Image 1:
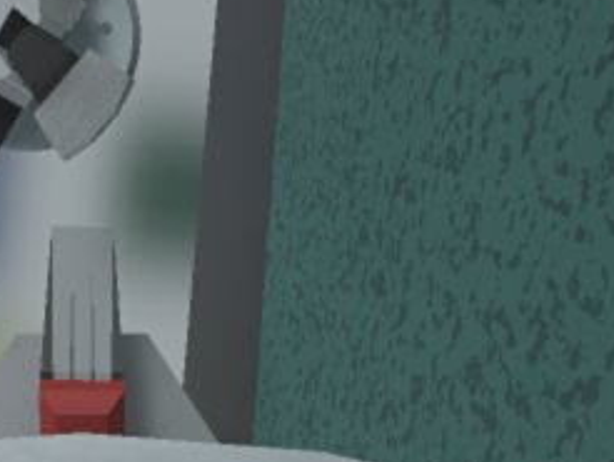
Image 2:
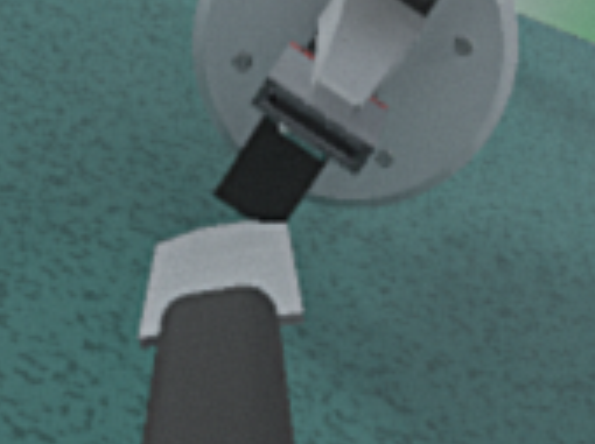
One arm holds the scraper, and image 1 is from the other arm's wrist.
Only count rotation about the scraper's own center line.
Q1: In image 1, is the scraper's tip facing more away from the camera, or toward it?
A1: Toward

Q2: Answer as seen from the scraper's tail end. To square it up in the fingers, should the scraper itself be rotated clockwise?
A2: Yes

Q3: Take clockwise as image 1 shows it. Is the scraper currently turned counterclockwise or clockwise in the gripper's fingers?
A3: Clockwise

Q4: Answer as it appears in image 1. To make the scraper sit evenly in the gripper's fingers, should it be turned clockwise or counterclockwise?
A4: Counterclockwise
